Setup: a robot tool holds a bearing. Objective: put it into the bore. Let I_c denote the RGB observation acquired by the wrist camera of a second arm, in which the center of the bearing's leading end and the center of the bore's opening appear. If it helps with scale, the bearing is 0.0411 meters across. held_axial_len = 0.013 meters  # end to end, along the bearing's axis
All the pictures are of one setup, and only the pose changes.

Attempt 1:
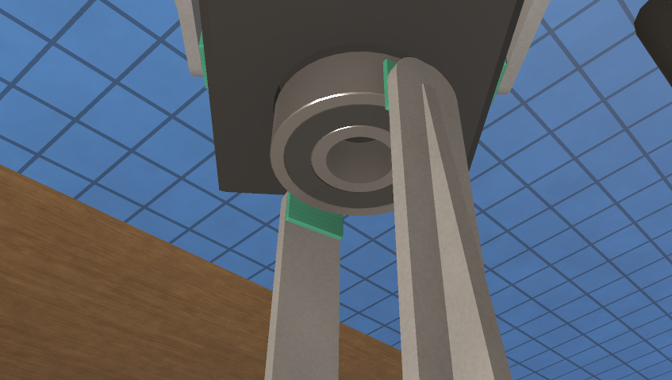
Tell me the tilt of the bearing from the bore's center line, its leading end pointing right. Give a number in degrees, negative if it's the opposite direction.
0
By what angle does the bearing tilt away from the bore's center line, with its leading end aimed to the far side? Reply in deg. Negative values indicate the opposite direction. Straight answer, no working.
0
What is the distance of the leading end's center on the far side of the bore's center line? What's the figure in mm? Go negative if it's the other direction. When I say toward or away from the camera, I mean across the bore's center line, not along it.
0.0
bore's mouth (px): (359, 113)
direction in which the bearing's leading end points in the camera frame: [0.02, -0.76, 0.65]
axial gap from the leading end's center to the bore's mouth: 2.4 mm

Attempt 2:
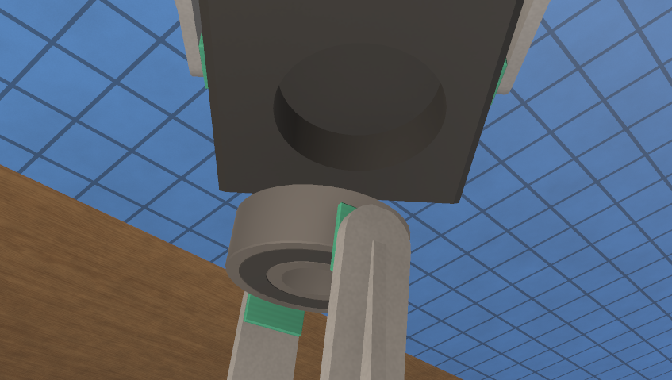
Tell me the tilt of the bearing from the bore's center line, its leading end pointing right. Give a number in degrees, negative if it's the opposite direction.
+5
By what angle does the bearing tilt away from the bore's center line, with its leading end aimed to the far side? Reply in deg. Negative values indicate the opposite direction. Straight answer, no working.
-10
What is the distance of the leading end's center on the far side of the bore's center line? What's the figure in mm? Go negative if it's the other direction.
+14.1
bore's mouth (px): (359, 113)
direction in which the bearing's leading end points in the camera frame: [0.11, -0.86, 0.49]
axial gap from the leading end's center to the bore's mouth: 24.7 mm

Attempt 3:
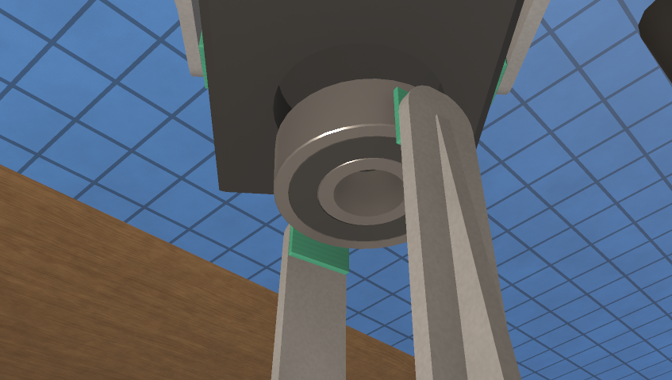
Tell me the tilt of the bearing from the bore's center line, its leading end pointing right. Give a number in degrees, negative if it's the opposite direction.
-3
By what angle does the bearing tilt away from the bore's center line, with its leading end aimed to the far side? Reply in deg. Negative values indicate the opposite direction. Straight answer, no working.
0
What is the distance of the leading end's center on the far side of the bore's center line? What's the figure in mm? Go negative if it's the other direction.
-2.1
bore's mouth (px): (359, 113)
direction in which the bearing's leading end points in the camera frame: [-0.03, -0.76, 0.65]
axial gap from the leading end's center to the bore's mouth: 14.0 mm

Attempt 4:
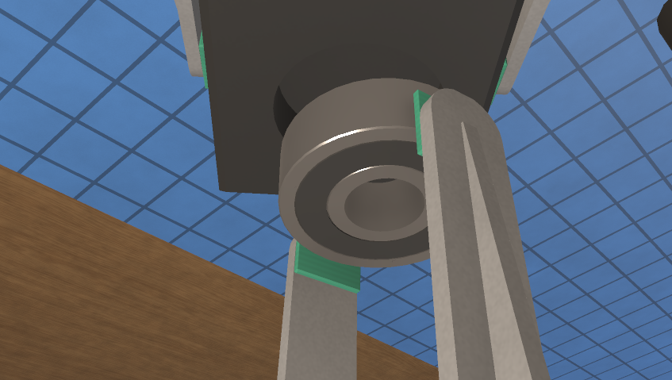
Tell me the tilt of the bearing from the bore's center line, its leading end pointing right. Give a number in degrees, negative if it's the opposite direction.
-2
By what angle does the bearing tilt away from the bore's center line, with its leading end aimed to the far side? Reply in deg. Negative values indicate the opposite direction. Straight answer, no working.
+2
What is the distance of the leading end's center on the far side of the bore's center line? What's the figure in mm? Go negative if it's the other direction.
-10.5
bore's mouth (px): (359, 113)
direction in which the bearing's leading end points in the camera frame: [-0.02, -0.74, 0.68]
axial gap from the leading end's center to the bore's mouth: 24.6 mm
